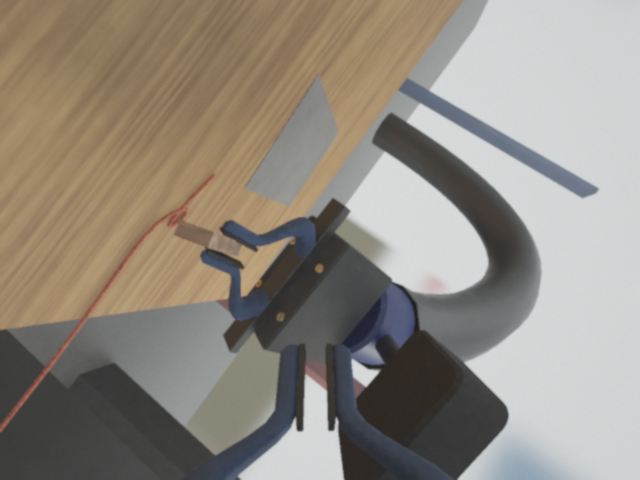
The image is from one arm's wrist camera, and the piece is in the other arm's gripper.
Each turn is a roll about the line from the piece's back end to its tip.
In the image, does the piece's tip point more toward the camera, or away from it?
Toward

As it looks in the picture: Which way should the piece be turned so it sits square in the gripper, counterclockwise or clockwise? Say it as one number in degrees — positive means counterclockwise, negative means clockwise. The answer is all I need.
-21

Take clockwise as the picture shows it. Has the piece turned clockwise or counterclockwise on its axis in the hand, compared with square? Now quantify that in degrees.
Counterclockwise, 21 degrees

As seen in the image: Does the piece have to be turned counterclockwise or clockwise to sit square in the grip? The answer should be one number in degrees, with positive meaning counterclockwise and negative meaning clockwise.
-21

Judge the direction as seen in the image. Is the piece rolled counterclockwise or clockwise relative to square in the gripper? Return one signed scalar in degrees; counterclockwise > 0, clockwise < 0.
21
